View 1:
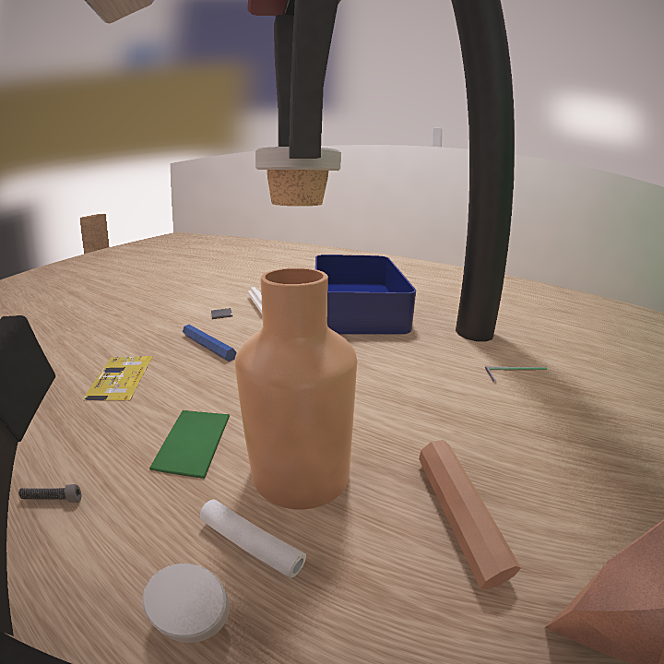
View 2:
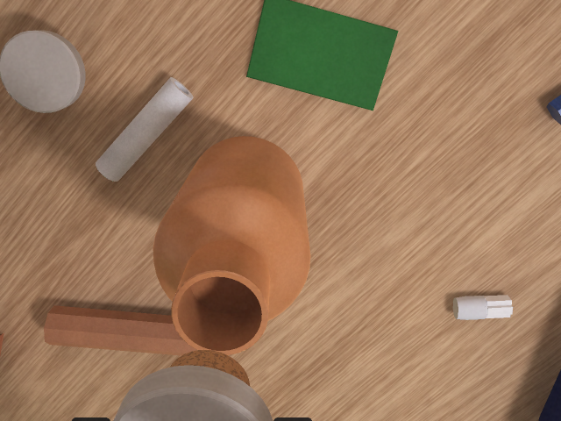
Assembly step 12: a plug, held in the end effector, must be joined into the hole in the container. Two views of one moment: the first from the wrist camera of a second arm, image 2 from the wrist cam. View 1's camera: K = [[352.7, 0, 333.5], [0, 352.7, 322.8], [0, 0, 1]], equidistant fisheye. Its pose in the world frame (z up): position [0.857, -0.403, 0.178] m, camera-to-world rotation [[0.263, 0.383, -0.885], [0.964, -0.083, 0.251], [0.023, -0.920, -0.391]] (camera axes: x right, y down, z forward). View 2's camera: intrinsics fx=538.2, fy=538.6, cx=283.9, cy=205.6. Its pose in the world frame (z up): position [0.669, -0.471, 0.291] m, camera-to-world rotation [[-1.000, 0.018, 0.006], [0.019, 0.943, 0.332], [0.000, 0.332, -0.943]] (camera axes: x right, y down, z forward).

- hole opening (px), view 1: [294, 275]
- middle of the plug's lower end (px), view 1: [296, 203]
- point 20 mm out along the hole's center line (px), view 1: [293, 235]
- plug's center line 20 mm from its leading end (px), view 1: [298, 161]
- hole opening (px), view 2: [219, 314]
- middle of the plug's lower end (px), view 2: [207, 385]
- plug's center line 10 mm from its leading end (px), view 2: [201, 411]
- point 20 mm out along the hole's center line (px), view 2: [212, 349]
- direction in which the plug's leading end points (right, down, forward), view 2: [0.04, -0.35, 0.94]
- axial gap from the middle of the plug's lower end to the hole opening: 34.9 mm
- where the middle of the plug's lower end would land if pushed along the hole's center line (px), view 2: [221, 318]
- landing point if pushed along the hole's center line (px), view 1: [297, 275]
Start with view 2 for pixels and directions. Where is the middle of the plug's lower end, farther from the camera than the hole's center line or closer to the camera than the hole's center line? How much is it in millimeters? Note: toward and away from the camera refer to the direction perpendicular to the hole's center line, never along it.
farther, 1.4 mm
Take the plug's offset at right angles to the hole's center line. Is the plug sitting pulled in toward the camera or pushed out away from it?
Pushed out away from the camera, 1.4 mm.
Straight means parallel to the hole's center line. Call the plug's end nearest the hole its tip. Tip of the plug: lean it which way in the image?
Left
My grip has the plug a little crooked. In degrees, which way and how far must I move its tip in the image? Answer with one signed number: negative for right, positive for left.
2°
